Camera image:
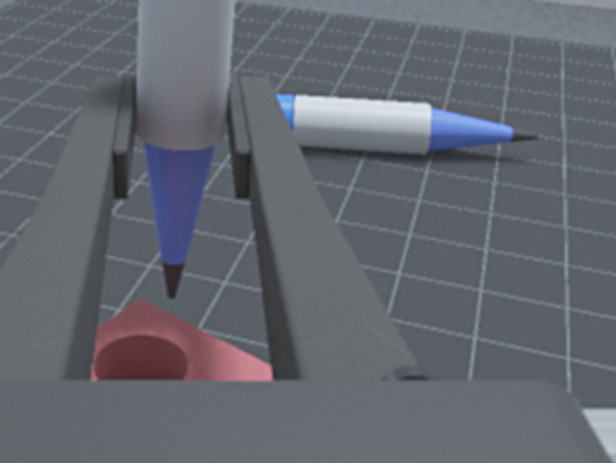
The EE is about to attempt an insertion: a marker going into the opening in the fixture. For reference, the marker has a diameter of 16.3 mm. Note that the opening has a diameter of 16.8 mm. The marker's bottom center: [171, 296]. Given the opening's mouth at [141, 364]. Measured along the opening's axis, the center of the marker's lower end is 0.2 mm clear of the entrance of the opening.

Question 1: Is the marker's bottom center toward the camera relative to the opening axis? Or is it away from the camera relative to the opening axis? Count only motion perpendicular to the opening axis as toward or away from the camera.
Away
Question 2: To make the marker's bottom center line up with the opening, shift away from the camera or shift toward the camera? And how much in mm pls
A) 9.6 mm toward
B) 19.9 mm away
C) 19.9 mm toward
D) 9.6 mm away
C
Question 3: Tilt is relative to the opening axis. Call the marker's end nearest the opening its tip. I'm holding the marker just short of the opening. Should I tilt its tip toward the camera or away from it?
Away from the camera.
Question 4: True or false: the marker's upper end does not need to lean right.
true
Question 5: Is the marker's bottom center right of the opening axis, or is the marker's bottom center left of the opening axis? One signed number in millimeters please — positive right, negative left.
5.6
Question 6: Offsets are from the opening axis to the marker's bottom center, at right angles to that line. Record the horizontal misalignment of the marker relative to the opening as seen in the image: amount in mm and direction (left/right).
5.6 mm right
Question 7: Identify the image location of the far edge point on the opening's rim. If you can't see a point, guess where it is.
[141, 334]
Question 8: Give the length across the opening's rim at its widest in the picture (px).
95
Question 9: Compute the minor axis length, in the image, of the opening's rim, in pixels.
62
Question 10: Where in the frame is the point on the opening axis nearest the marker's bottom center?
[141, 363]
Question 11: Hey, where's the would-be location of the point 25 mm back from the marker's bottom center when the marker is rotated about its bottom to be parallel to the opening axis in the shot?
[173, 184]
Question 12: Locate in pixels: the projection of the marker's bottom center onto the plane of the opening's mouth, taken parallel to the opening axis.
[171, 297]
